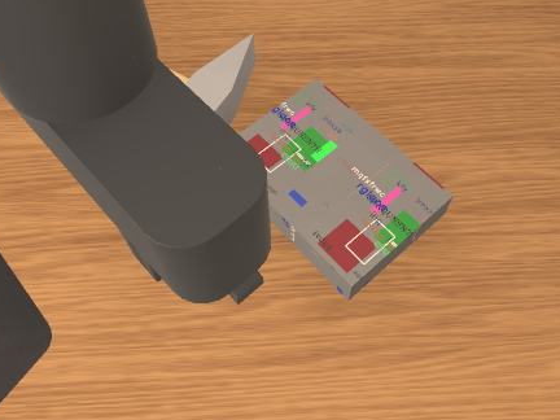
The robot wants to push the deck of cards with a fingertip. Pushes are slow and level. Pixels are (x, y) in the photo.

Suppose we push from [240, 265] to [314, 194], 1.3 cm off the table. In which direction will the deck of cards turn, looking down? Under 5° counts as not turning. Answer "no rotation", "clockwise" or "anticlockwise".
no rotation
